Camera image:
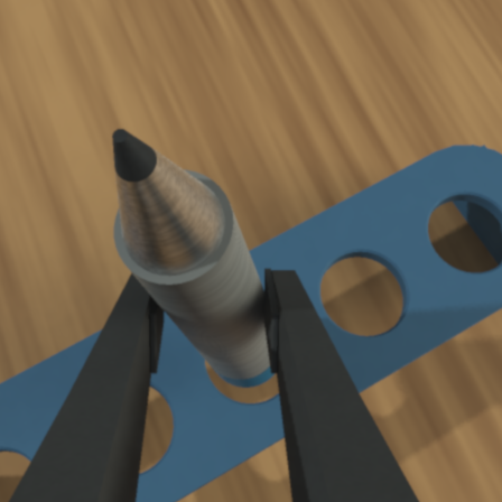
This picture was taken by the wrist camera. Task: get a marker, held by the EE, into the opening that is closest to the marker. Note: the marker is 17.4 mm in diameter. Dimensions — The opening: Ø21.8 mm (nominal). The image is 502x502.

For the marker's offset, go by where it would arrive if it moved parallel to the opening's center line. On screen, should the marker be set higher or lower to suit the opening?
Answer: higher
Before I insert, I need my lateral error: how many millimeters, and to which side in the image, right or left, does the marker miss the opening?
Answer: 1.1 mm, left
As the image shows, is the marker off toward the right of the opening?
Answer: No
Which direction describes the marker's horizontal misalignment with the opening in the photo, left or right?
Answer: Left
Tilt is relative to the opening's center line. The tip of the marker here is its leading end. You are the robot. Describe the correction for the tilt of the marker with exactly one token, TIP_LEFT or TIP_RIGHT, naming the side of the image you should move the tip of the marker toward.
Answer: TIP_LEFT
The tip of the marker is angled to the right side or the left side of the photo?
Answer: It is angled to the right side.
